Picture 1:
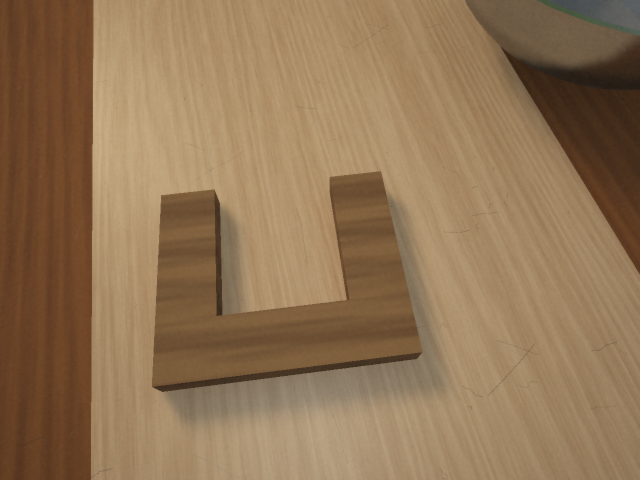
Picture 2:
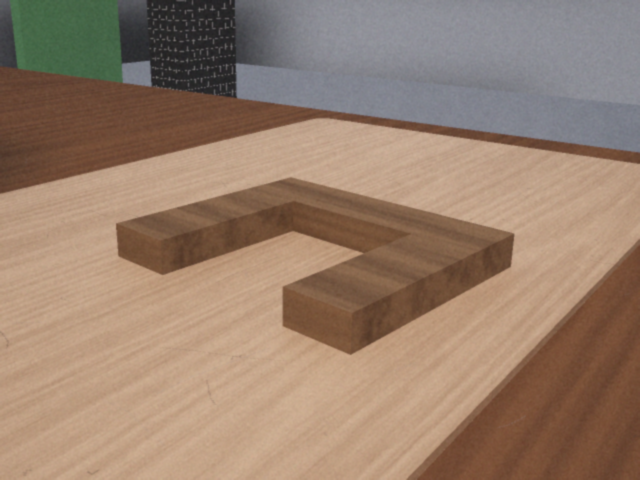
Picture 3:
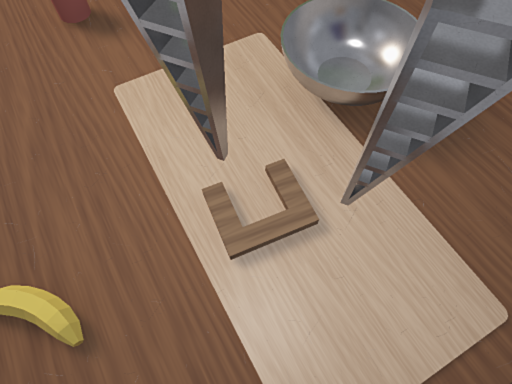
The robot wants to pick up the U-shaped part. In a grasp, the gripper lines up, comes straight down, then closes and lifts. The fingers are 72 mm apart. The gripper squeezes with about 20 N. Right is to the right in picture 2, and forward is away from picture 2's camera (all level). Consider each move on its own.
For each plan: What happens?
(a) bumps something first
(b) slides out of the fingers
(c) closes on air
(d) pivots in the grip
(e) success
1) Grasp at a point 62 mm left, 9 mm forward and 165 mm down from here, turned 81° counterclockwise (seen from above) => b
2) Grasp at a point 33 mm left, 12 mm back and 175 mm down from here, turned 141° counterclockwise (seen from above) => a
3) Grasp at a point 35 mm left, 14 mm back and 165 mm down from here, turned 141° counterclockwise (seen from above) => e
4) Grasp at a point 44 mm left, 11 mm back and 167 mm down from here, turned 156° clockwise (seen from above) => a
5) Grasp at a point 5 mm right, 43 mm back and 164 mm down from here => b
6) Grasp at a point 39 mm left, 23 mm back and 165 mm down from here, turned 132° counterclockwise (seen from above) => e
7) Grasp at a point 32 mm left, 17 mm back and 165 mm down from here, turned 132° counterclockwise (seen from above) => e
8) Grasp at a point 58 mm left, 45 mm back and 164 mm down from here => a
